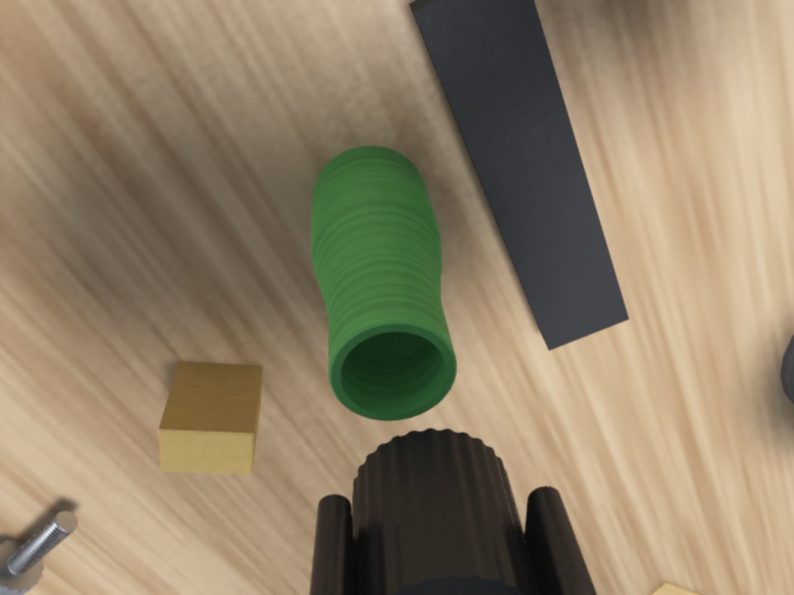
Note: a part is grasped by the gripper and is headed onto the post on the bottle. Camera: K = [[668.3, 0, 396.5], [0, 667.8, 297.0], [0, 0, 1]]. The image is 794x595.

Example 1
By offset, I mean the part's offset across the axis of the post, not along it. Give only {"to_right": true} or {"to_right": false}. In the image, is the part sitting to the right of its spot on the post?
{"to_right": true}
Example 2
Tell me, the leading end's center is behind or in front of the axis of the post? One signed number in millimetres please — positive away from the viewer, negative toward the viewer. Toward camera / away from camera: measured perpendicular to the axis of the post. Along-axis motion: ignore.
18.5
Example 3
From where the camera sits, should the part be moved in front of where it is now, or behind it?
in front
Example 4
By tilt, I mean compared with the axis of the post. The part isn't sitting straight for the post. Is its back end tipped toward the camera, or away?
Toward
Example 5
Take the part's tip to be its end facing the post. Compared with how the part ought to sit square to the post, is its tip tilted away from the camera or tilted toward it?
Away from the camera
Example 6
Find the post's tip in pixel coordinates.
(393, 374)
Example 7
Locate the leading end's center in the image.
(430, 489)
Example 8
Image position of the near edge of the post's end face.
(385, 324)
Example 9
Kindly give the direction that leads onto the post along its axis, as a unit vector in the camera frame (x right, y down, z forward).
[-0.09, -0.54, 0.84]
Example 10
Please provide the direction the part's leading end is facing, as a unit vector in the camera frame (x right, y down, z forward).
[-0.05, -0.48, 0.88]
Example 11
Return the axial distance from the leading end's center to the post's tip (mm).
11.0 mm
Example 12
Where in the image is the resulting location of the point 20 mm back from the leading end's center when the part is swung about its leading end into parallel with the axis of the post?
(447, 589)
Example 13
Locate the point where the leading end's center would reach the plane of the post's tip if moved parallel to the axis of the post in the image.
(423, 445)
